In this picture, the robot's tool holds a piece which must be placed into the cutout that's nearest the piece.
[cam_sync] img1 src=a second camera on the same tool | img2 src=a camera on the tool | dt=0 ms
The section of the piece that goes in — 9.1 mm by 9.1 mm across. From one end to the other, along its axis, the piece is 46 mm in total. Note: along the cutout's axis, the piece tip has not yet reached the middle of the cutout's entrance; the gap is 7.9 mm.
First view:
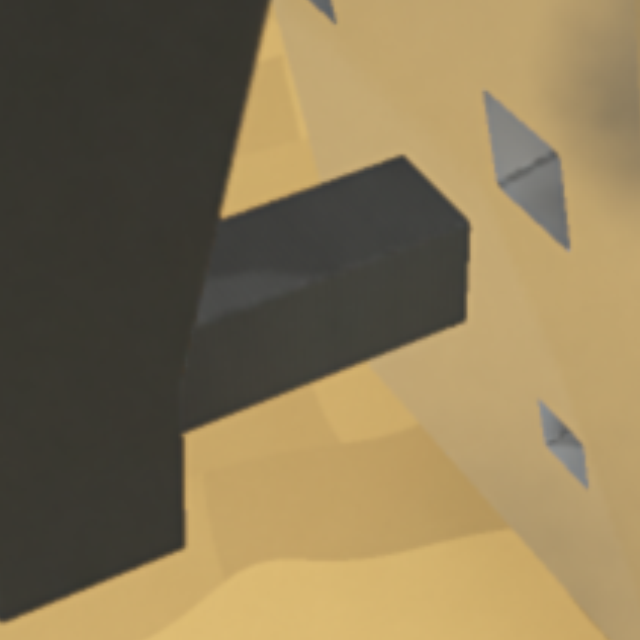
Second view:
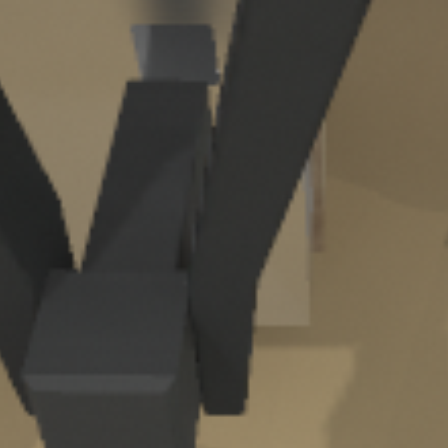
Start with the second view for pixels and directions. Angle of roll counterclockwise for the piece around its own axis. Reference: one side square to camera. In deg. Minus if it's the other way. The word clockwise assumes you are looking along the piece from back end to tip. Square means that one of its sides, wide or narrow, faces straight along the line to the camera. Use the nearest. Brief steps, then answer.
Across its tip, its midline runs from (131,114) to (211,115)
Square to the camera, that would run from (131,105) to (211,124)
So it's rolled about 16° counterclockwise
Final answer: 16
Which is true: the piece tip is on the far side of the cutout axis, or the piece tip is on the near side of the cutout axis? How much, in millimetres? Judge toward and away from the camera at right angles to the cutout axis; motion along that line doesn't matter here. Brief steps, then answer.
The second view: tip at (171,115), cutout at (176,55)
The first view: tip at (433,238), cutout at (526,171)
Let g be the gap along the axis, d the offset away from the second view's camera, and s the offset to the right in the second view
s ≈ 0.1 mm
In the second view it looks 6.5 mm out along the axis: 0.69 g + 0.72 d = 6.5
In the first view it looks 7.8 mm out along the axis: 0.93 g + 0.31 d - 0.19 s = 7.8
Solving: g = 7.9 mm, d = 1.4 mm
Final answer: far side, 1.4 mm
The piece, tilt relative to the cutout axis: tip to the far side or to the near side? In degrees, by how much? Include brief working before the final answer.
If it were straight, the piece would be seen about 47° from end-on
It's seen about 36° from end-on
Its back end leans 47 - 36 = 11° to the near side, so its tip points to the far side
Final answer: far side, 11°
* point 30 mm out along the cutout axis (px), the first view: (154,383)
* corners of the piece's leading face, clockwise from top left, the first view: (400,150), (471,221), (466,326), (399,254)
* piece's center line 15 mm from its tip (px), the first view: (241,311)
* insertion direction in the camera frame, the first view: [0.85, -0.50, 0.17]
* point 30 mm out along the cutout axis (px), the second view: (154,265)
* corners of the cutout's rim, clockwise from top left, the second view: (129,24), (212,24), (220,85), (142,85)
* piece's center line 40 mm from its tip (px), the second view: (120,377)
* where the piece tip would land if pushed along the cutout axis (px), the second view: (176,65)
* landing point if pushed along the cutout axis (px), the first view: (527,185)
